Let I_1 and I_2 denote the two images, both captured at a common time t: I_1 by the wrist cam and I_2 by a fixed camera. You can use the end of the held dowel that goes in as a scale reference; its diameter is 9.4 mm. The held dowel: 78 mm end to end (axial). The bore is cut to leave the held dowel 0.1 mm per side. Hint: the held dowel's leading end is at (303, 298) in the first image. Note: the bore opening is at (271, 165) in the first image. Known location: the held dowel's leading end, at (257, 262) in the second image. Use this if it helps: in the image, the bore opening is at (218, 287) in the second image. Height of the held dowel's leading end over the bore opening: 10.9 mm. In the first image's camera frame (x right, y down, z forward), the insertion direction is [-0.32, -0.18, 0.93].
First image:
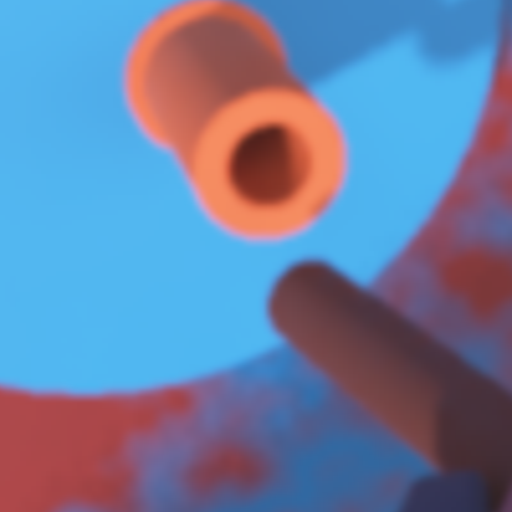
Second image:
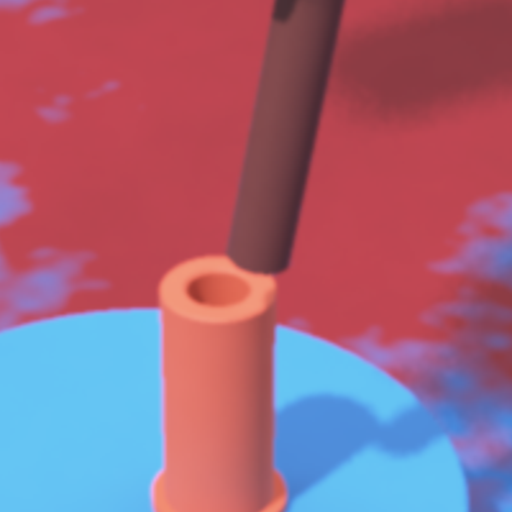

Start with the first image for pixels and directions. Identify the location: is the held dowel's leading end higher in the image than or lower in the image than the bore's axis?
Lower
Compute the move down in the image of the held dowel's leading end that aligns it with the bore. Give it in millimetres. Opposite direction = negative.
-11.6
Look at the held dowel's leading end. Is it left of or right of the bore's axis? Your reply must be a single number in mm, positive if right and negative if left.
0.8
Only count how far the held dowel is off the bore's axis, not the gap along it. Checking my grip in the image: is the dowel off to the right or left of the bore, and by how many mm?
Right, 0.8 mm
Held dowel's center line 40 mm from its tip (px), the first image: (497, 448)
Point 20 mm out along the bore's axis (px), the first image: (314, 225)
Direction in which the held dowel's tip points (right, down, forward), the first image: [-0.50, -0.15, 0.85]
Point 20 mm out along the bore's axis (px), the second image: (217, 170)
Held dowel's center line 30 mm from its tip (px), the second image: (296, 67)
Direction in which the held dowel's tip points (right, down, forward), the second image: [-0.17, 0.80, 0.58]
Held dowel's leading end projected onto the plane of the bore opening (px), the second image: (256, 325)
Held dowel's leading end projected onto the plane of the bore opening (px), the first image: (281, 262)
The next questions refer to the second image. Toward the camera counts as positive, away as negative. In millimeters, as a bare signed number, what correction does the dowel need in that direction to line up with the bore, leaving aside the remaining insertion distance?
-10.1
